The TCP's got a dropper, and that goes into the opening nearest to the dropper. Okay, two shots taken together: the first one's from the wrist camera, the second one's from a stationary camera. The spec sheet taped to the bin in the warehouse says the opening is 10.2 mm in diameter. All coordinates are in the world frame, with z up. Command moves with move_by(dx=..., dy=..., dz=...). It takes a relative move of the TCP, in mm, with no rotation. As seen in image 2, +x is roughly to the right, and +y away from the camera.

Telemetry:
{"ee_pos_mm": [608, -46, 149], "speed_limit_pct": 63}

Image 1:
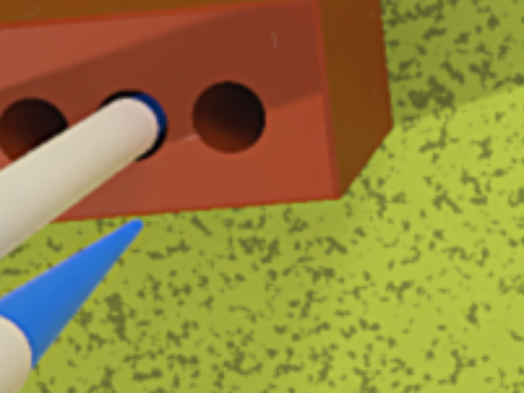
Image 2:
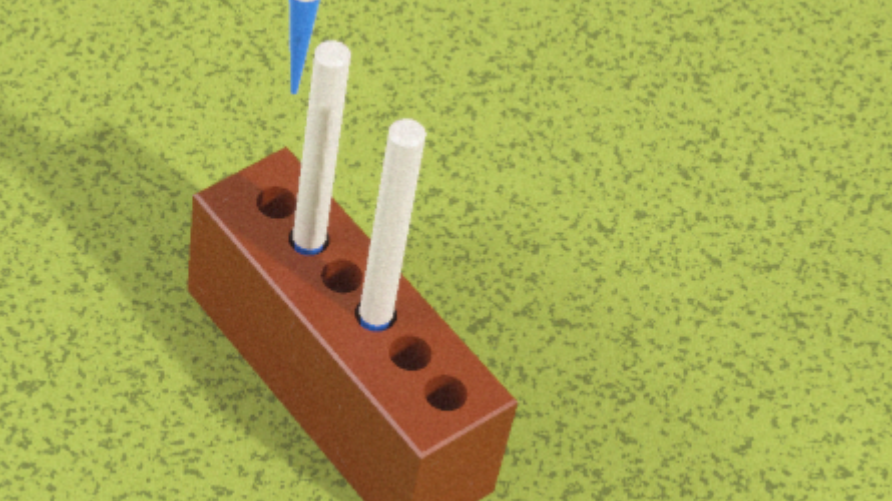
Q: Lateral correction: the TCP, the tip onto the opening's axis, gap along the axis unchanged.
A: move_by(dx=-2, dy=-2, dz=0)
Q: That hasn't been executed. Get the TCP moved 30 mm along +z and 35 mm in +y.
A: move_by(dx=0, dy=35, dz=30)
